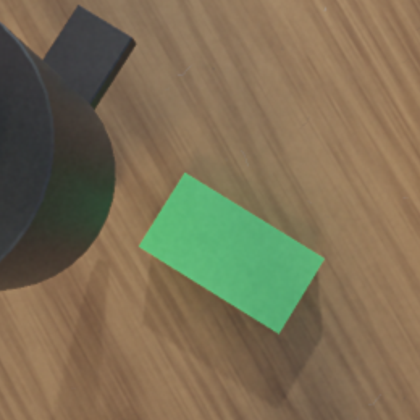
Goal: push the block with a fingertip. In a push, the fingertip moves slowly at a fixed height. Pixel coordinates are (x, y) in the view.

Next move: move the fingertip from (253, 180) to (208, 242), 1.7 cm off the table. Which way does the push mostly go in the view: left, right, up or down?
down

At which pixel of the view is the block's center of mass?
(233, 252)

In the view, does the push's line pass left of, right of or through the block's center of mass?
Left of it

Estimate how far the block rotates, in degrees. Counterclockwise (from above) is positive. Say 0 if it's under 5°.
32
